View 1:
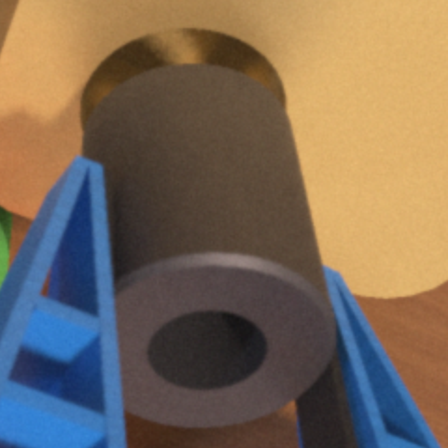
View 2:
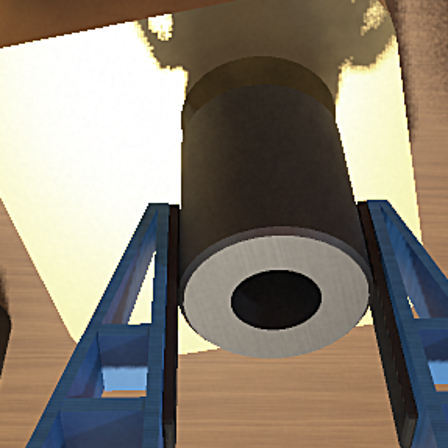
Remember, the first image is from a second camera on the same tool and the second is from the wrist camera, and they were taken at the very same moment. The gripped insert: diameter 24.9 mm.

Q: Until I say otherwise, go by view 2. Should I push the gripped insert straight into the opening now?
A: Yes. It's lined up and straight, so push it straight in.
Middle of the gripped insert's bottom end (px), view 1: (187, 148)
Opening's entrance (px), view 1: (183, 112)
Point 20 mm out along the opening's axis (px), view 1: (194, 231)
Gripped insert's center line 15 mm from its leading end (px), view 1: (196, 242)
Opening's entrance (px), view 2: (258, 120)
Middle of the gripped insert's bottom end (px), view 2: (261, 148)
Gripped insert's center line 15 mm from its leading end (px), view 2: (268, 219)
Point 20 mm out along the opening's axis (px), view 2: (267, 209)
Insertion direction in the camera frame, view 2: [-0.02, -0.55, 0.83]
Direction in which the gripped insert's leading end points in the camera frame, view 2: [-0.02, -0.55, 0.83]
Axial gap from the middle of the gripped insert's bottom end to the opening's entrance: 6.8 mm
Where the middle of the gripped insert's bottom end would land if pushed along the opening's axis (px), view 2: (258, 121)
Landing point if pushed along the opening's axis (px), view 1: (183, 111)
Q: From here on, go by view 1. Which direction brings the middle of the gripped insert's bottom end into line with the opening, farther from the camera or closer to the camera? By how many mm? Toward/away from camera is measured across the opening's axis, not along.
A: 0.1 mm farther
